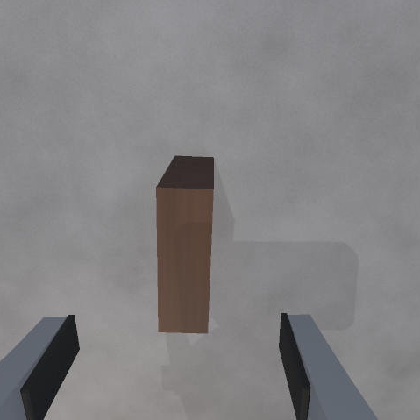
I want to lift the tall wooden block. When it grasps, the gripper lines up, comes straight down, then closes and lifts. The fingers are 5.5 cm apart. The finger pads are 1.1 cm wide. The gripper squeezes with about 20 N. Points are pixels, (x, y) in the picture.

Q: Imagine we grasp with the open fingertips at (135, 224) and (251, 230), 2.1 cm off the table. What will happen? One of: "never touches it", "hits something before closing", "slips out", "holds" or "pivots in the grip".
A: holds
